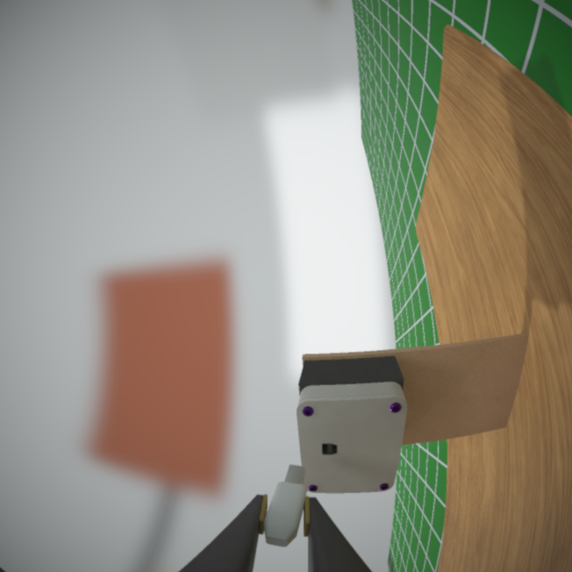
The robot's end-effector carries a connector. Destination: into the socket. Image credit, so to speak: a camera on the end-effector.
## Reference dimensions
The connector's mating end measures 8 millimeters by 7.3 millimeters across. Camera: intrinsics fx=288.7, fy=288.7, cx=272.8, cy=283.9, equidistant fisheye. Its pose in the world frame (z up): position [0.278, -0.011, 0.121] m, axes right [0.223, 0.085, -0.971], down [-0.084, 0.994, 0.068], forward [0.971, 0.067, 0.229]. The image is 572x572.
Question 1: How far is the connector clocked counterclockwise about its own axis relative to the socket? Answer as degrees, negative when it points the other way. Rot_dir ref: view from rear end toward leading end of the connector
-6

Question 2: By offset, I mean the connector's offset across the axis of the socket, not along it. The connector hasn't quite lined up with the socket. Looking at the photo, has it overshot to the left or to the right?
It has overshot to the left.

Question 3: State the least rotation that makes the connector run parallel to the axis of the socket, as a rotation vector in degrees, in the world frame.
[0, -2, 0]

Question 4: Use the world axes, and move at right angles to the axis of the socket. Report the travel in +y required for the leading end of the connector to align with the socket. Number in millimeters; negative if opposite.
0.6

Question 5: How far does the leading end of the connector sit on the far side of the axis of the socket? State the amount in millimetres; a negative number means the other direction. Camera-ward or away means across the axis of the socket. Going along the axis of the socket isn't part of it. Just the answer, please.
1.2

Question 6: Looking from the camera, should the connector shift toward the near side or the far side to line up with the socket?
Near side

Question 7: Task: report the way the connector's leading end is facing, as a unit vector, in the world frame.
[0.99, -0.13, -0.04]
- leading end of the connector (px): (297, 470)
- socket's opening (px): (329, 449)
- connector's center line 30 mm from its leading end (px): (282, 523)
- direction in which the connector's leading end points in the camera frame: [0.25, -0.22, 0.94]
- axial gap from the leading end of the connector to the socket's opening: 15.4 mm
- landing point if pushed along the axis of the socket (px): (302, 448)
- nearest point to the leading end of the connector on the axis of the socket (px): (327, 472)
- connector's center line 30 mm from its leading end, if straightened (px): (285, 523)
